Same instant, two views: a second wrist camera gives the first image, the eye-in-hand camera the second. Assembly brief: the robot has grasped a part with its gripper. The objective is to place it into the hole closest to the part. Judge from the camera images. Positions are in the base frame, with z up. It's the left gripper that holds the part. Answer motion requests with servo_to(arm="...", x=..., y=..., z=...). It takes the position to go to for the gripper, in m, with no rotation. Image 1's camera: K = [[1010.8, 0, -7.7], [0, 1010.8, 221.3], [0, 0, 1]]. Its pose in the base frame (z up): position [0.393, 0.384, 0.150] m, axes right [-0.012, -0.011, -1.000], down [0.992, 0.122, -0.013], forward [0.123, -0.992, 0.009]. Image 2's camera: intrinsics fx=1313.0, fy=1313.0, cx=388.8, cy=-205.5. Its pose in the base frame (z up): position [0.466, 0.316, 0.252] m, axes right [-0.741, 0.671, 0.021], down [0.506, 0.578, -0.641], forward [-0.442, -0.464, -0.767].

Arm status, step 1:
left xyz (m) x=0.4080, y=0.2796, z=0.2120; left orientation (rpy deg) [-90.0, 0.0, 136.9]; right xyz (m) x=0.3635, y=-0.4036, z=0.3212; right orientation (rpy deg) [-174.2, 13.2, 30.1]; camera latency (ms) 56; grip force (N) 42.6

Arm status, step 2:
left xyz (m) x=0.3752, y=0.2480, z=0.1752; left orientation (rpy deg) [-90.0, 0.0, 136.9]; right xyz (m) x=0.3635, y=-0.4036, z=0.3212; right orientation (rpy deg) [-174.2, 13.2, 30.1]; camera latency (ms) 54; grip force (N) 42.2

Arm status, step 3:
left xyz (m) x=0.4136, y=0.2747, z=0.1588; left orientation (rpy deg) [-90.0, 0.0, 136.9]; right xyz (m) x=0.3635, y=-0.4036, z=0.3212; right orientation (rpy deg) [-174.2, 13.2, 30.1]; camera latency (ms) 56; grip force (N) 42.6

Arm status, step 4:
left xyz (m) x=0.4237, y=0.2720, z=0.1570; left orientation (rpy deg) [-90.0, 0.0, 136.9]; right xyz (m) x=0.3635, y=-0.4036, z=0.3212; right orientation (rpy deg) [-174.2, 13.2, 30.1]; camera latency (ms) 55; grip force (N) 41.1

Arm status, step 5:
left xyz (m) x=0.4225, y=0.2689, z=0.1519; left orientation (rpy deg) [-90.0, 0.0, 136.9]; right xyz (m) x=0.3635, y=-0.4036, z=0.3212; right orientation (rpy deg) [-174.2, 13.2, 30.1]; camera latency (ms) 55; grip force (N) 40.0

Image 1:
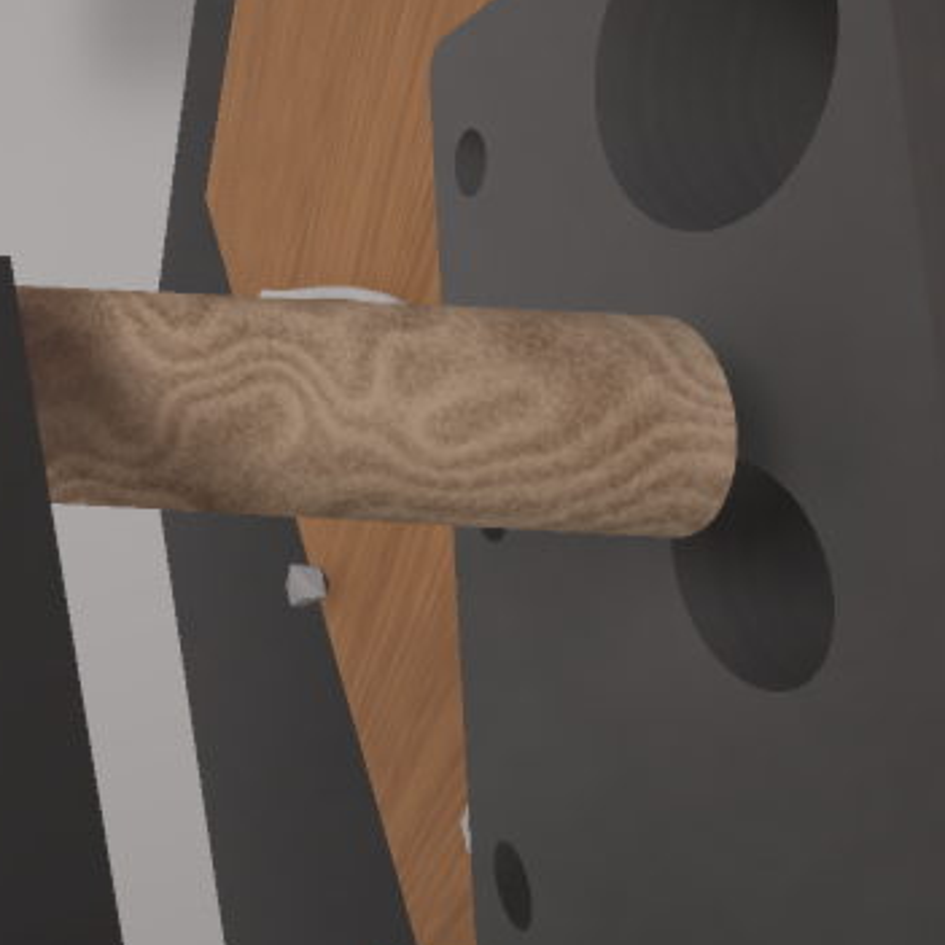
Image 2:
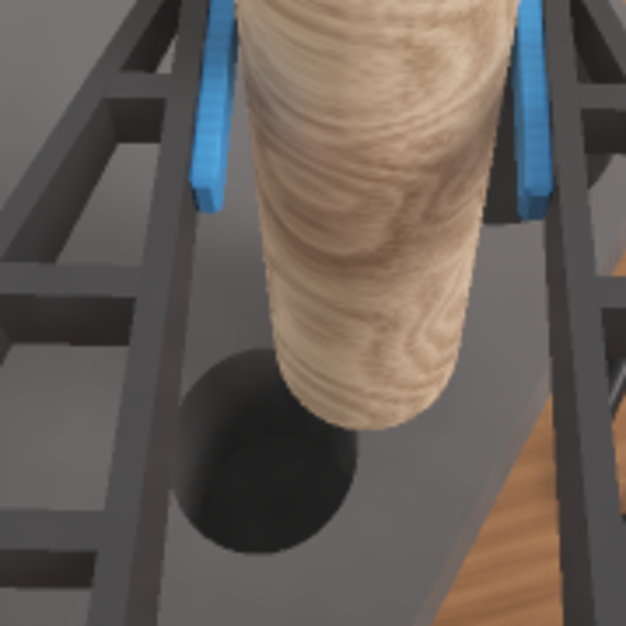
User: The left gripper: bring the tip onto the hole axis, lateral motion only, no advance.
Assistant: servo_to(arm="left", x=0.4398, y=0.2681, z=0.1519)

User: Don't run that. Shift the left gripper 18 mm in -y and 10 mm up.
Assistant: servo_to(arm="left", x=0.4225, y=0.2509, z=0.1619)

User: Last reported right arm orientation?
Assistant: [-174.2, 13.2, 30.1]
